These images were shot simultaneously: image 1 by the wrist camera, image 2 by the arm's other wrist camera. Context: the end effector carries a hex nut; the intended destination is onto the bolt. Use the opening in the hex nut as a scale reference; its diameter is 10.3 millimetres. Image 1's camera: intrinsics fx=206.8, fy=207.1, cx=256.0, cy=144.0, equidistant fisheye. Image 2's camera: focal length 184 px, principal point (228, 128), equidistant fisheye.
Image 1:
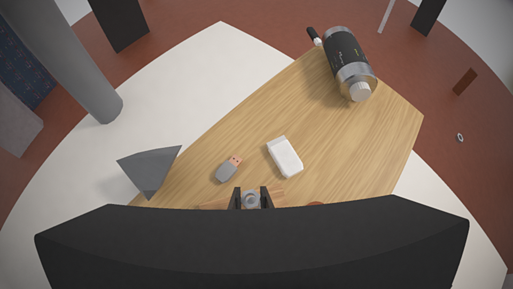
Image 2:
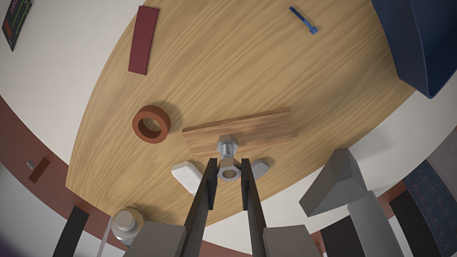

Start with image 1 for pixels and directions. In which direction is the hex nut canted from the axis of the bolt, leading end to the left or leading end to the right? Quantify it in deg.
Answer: 2° right
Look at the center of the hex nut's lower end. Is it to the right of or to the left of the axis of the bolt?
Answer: Left
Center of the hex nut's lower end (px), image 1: (251, 200)
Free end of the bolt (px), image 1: (252, 201)
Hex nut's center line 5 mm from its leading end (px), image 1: (250, 199)
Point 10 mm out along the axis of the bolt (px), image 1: (252, 199)
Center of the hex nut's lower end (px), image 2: (228, 165)
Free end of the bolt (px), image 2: (227, 159)
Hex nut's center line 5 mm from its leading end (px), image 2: (229, 170)
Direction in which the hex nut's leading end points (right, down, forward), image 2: [-0.04, -0.59, 0.81]
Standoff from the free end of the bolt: 6.2 mm
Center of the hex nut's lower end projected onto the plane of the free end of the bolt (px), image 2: (228, 159)
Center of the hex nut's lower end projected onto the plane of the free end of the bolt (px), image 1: (251, 201)
